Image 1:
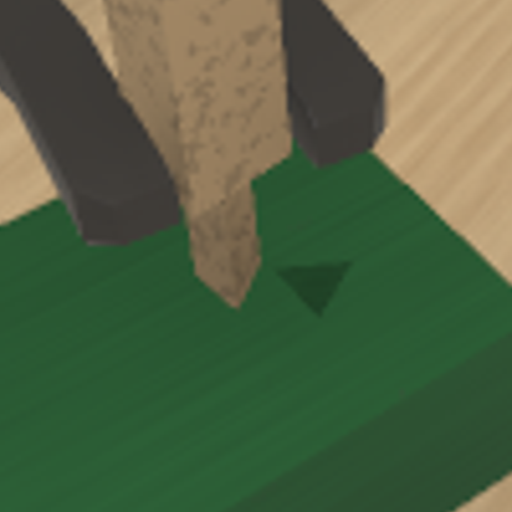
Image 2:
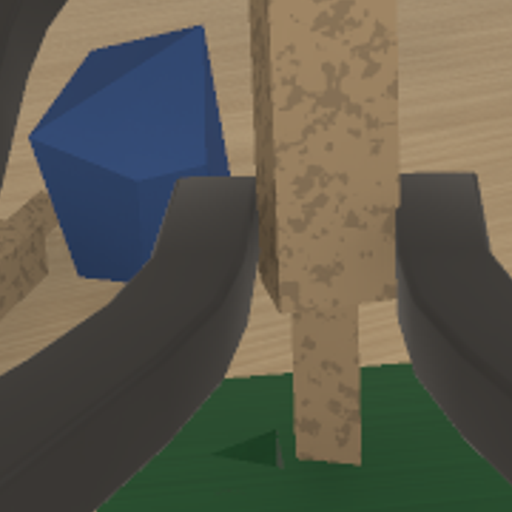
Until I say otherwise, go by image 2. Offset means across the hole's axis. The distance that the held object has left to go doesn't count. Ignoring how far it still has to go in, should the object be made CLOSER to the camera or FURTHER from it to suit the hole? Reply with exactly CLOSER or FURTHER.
FURTHER
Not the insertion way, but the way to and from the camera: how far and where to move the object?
2.8 mm farther from the camera
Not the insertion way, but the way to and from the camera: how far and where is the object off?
2.8 mm too close to the camera
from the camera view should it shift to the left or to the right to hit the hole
to the left
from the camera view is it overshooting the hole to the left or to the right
to the right
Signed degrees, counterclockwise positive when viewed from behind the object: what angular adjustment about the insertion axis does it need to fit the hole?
-7
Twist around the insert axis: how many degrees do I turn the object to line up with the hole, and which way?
7°, clockwise
